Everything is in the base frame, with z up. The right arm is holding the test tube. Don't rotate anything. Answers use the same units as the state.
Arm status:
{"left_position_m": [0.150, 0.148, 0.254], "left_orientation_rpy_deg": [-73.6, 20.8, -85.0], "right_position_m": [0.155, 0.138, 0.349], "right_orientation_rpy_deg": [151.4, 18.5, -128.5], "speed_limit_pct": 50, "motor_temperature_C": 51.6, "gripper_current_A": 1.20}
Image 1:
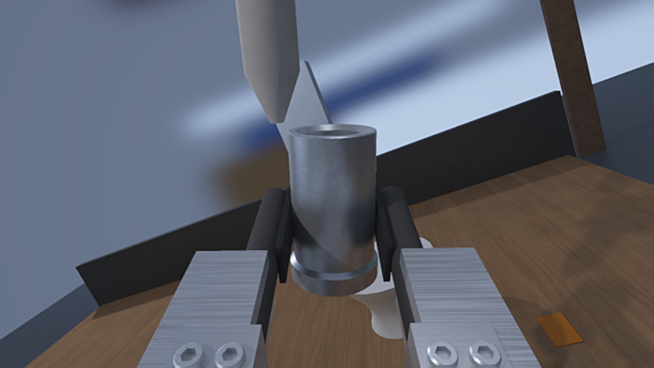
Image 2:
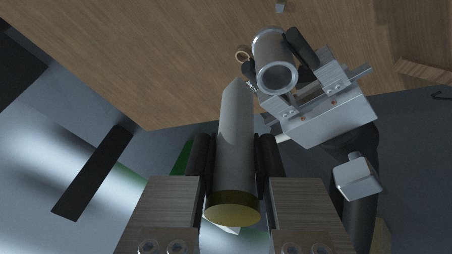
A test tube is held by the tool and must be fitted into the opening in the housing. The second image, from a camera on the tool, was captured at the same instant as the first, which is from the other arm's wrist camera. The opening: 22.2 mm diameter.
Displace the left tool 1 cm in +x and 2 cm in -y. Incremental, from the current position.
[0.010, -0.020, 0.000]
